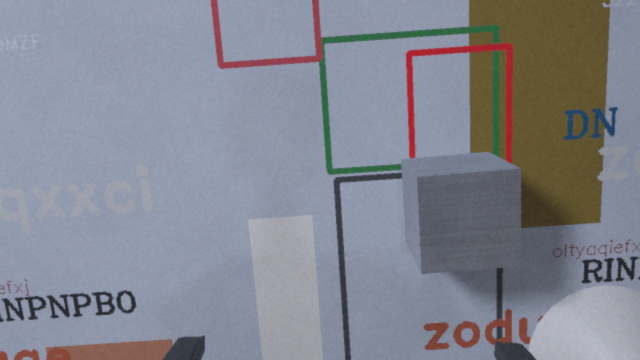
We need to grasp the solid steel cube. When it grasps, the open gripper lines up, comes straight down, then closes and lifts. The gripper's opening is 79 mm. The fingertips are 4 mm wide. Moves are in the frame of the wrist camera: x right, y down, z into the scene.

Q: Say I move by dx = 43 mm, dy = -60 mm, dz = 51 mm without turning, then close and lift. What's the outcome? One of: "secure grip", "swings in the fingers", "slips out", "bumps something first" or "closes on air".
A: closes on air

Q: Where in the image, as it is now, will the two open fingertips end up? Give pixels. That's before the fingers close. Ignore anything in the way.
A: [351, 138] and [564, 142]

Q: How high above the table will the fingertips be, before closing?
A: 16 mm
